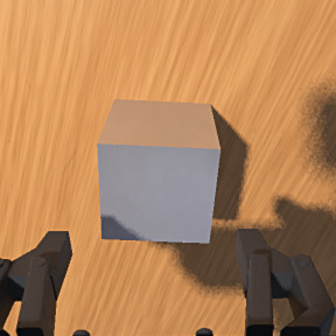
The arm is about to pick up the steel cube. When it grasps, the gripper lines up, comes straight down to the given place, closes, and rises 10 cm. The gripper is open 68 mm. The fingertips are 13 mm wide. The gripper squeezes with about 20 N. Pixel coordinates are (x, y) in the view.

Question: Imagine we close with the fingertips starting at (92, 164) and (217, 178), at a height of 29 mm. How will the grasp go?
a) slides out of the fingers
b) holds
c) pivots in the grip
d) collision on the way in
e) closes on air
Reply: b
